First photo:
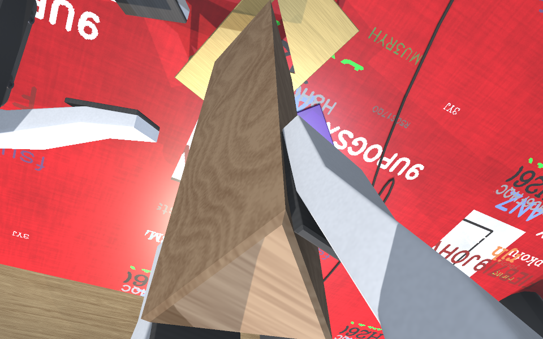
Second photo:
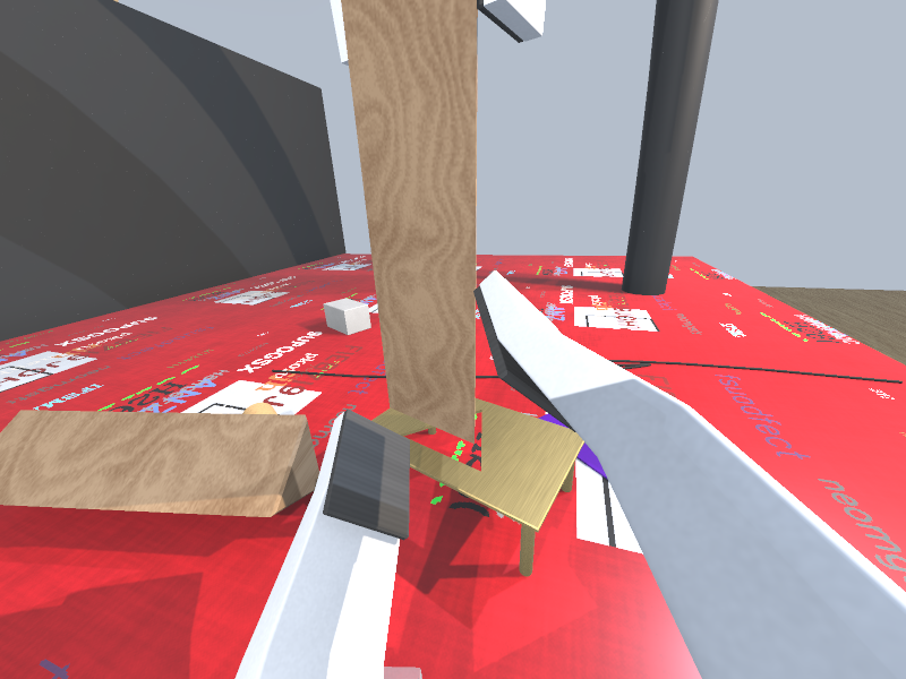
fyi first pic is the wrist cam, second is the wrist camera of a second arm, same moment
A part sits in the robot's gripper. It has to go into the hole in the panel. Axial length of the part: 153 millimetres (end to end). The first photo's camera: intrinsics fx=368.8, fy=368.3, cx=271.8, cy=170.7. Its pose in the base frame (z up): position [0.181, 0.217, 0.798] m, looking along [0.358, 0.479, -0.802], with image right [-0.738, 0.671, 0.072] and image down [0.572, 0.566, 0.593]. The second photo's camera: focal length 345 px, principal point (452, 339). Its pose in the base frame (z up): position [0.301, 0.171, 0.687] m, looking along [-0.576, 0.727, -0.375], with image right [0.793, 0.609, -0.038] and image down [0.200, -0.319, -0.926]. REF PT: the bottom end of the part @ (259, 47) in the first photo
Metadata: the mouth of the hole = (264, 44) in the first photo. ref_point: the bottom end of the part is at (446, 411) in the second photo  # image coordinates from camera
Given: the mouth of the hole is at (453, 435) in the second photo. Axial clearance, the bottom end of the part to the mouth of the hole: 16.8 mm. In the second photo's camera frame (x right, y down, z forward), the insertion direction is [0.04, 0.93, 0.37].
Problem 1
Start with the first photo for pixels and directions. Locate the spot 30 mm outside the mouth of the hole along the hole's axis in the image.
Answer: (268, 62)

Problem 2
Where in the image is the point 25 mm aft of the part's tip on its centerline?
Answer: (258, 65)

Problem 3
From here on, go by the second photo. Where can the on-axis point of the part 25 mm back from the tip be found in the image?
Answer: (444, 360)

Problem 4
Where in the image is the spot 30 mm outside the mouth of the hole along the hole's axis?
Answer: (451, 379)

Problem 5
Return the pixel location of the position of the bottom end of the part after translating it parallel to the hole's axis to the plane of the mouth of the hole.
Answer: (448, 442)

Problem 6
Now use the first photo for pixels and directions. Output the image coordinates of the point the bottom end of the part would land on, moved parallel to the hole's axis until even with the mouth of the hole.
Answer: (257, 38)

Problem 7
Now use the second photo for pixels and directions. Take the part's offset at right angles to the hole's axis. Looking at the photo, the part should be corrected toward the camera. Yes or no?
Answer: No

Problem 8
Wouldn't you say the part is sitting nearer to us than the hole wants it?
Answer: Yes

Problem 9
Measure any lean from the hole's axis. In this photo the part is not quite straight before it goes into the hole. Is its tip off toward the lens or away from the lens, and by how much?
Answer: Away from the lens, 3°

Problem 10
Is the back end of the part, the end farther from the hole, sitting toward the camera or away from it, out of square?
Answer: Toward the camera

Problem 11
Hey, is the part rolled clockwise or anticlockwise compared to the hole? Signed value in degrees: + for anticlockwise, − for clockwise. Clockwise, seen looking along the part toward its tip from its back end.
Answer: +1

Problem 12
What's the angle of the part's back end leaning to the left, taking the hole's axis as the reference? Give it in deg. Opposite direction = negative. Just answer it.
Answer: -1

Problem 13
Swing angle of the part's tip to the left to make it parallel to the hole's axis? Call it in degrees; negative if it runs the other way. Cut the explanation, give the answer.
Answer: -1

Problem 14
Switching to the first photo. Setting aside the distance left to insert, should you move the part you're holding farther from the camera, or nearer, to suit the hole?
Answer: Farther

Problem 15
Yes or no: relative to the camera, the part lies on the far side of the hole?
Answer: No
